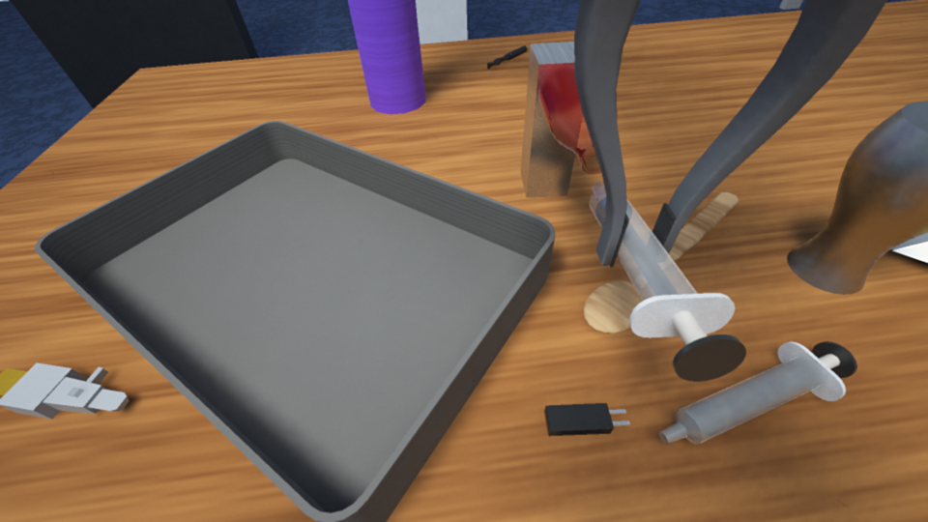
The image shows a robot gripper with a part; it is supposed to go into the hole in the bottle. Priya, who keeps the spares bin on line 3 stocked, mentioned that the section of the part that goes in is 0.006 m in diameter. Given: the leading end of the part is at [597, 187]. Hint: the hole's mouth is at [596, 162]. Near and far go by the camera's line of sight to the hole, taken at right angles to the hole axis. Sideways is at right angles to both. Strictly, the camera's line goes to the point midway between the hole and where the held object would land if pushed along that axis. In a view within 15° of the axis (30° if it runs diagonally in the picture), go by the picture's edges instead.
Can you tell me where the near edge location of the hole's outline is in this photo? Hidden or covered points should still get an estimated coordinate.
[592, 155]
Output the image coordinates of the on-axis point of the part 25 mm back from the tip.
[615, 215]
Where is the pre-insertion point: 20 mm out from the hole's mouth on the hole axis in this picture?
[608, 189]
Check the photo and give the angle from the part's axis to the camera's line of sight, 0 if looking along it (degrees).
33
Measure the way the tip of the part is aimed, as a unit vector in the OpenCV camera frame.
[-0.02, -0.61, 0.79]
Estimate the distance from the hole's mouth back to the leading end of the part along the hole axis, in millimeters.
8.0
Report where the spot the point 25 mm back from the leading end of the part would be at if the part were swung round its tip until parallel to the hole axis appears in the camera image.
[613, 224]
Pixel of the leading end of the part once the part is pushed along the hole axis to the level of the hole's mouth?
[592, 176]
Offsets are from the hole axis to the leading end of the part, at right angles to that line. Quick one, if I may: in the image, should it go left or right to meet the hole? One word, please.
right
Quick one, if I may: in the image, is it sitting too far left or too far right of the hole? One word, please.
left
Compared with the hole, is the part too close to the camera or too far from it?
Too far
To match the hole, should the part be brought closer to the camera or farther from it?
Closer
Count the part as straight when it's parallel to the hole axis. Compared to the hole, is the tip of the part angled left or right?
Left.
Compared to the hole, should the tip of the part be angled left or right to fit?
Right.
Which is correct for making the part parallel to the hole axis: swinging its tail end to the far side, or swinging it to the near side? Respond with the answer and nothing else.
far side
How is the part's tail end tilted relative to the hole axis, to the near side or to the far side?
near side
